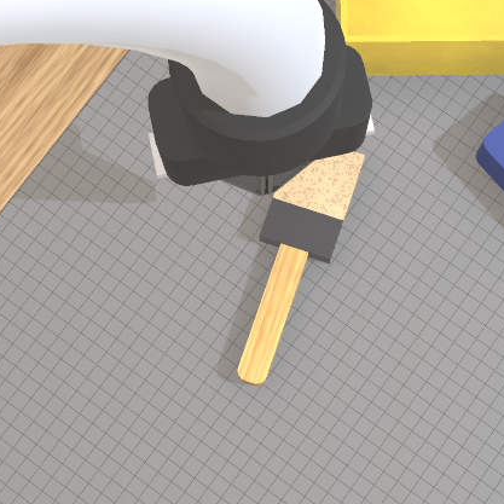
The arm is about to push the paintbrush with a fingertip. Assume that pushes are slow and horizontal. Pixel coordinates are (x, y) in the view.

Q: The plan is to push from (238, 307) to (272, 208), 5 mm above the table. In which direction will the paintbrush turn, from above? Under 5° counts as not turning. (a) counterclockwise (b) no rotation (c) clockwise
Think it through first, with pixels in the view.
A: In the view, it goes mostly up.
The center of mass is at (297, 241).
The push's line passes left of the center of mass.
Pushing up, left of the center of mass, turns it clockwise.
Answer: c
